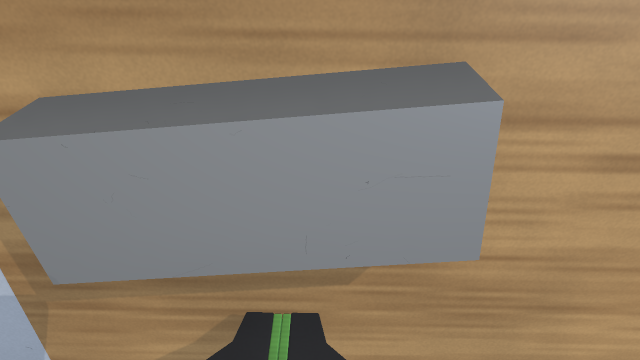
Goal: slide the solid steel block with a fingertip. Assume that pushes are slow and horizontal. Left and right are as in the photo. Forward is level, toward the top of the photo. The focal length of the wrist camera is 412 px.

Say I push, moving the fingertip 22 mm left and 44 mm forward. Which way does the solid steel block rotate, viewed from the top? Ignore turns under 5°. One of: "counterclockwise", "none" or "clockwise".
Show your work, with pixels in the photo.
The push goes from (283, 324) to (170, 188).
In the photo, it goes mostly up.
The center of mass is at (253, 176). Projected to the push's height, it's at (256, 165).
The push's line passes left of the center of mass.
Pushing up, left of the center of mass, turns it clockwise.
Answer: clockwise

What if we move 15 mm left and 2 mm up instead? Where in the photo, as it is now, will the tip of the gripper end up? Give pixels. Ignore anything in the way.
(225, 329)

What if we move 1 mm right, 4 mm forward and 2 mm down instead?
(287, 308)
